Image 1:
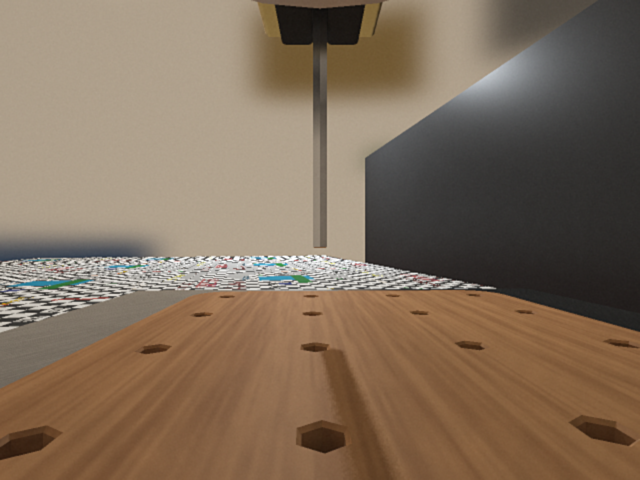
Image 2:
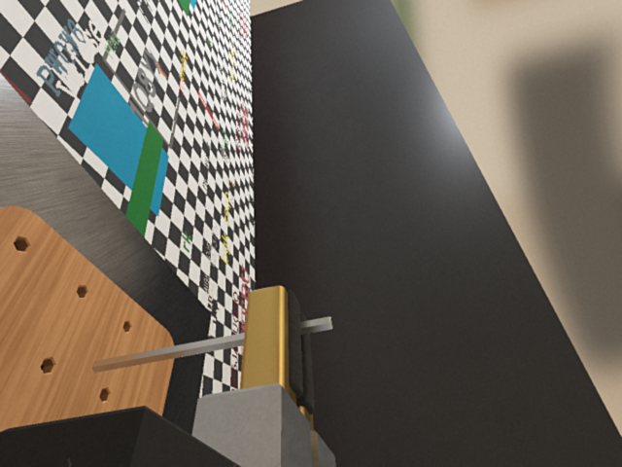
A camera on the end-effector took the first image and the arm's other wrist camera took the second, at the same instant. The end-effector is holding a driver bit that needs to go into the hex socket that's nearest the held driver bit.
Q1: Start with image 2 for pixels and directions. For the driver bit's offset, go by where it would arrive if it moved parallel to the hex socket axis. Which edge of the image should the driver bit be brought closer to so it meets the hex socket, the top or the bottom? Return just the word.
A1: top
